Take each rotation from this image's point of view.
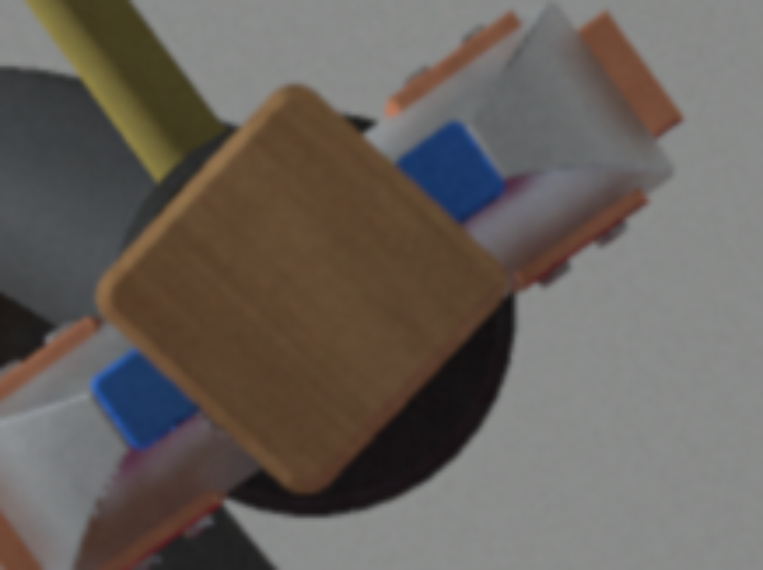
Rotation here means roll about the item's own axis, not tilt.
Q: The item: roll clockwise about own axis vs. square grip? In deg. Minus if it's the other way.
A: -11

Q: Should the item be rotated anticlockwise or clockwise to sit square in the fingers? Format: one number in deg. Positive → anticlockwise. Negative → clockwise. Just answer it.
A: -11
